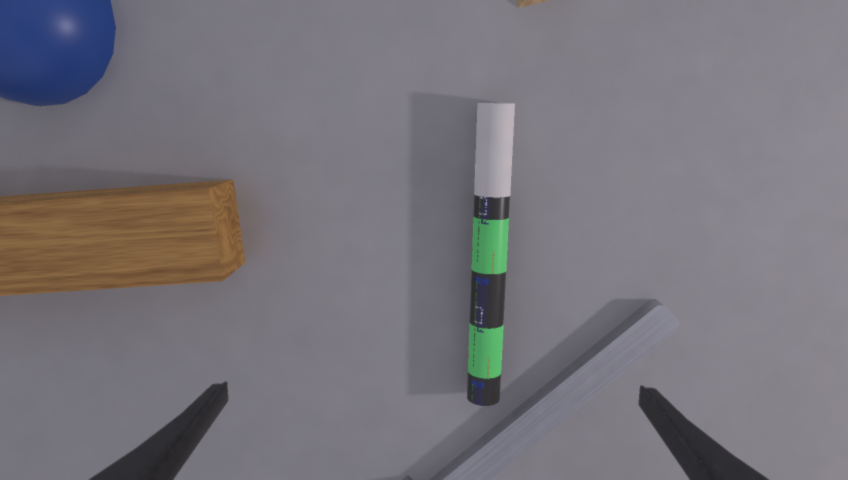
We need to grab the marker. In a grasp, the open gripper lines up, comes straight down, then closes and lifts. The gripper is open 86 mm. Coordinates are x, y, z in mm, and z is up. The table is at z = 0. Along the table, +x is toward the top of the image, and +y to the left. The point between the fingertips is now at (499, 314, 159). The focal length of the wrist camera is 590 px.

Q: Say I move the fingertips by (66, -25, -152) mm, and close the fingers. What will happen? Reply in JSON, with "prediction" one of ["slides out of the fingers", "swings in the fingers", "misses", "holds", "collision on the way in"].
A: {"prediction": "misses"}
